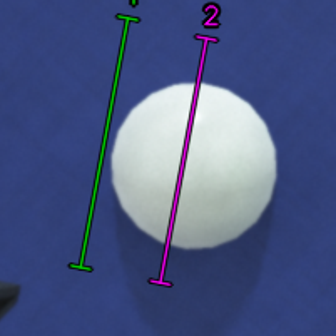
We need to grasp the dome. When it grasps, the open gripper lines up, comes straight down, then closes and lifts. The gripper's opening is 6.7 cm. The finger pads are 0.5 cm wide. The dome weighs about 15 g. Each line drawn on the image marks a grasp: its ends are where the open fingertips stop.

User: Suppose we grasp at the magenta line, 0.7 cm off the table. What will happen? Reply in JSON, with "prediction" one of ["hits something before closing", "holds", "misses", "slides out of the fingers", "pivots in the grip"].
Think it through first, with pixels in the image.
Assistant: Open fingertips: (160, 282) and (206, 38)
Way in: clear.
The fingers overlap it by 1.6 cm from their tips.
Width at the pads: 4.2 cm
Once gripped, the pads press on it about 20° from head-on.
Weight: about 15 g
Center of mass: (192, 163), 0.3 cm horizontally from the middle of where it's gripped
The pads can hold that.
Answer: {"prediction": "holds"}
